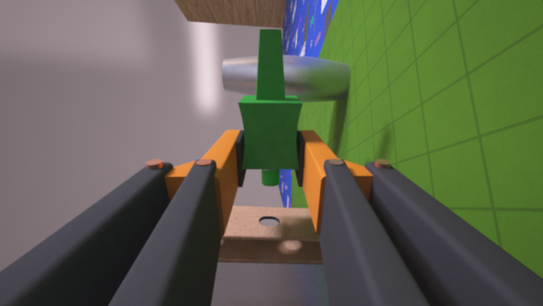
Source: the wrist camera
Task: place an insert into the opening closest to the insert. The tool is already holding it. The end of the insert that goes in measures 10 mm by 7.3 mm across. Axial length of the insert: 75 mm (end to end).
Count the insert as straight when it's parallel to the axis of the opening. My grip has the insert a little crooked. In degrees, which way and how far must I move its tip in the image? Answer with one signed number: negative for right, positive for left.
3°
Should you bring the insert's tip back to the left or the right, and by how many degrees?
The left, 3°
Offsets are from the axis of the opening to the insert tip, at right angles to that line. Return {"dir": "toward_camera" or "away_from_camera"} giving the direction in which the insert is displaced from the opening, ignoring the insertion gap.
{"dir": "away_from_camera"}
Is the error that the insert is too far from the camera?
Yes
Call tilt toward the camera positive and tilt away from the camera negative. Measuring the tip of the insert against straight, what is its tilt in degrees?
-3°
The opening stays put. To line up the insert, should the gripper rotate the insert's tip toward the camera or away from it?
Rotate the tip 3° toward the camera.
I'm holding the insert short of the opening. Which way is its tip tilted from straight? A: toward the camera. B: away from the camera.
B
